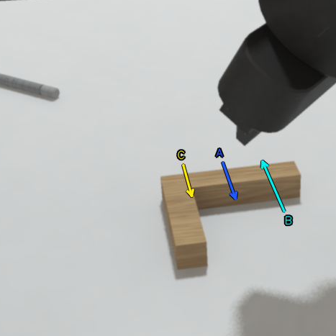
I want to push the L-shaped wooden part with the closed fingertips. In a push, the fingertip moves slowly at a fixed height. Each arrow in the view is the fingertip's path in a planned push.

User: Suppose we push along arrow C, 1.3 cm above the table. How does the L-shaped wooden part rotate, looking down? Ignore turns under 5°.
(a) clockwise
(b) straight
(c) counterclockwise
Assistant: c
